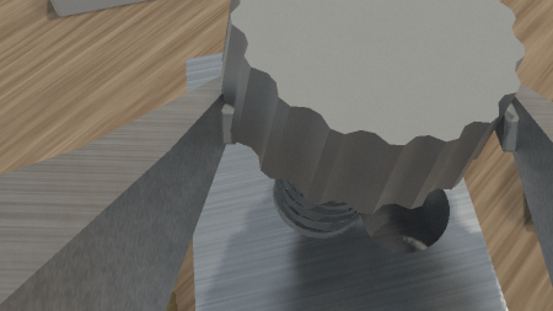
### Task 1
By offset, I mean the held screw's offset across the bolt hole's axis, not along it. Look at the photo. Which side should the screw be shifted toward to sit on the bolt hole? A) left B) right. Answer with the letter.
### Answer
B
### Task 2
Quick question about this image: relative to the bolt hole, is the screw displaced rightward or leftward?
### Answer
It's displaced leftward.
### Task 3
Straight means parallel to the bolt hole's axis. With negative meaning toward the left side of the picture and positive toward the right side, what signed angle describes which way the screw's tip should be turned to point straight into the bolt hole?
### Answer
+15°
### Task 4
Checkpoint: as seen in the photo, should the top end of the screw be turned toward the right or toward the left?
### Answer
left
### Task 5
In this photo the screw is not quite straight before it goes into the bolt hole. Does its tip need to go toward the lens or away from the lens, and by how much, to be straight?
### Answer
Away from the lens, 2°
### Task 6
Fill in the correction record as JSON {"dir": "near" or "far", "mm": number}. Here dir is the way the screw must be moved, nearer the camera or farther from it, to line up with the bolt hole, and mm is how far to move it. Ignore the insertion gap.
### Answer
{"dir": "far", "mm": 1.9}
